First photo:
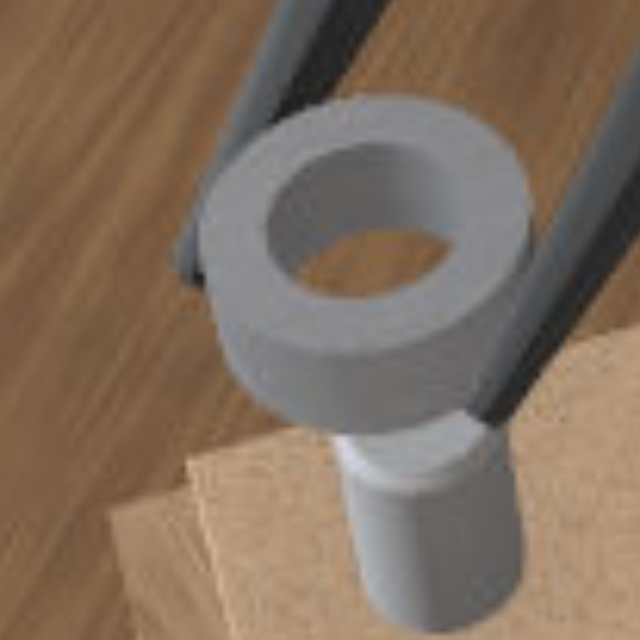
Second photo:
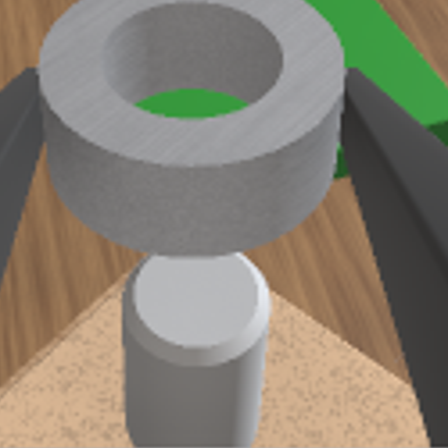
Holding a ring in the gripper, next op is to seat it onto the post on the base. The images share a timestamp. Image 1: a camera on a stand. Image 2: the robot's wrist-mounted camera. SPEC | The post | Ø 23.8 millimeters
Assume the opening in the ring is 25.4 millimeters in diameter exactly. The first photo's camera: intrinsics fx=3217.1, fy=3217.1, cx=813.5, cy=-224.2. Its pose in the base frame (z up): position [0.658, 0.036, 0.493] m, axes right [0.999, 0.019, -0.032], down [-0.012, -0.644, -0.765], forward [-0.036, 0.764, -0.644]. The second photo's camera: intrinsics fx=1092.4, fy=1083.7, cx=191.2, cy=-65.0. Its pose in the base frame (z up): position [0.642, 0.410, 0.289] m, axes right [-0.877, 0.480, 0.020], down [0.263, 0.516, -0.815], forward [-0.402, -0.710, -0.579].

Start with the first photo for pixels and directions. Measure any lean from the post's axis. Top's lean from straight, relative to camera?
2.3° toward the camera.
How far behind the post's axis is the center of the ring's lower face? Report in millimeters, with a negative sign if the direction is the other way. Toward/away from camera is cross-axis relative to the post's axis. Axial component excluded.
-4.2
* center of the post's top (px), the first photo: (417, 413)
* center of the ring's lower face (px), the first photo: (381, 303)
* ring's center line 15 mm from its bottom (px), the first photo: (367, 230)
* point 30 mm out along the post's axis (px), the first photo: (392, 268)
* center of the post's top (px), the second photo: (196, 292)
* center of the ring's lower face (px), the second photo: (191, 146)
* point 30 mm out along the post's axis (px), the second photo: (201, 162)
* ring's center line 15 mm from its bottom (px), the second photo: (191, 68)
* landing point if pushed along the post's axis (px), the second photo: (188, 268)
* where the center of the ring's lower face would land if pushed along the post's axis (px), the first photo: (406, 440)
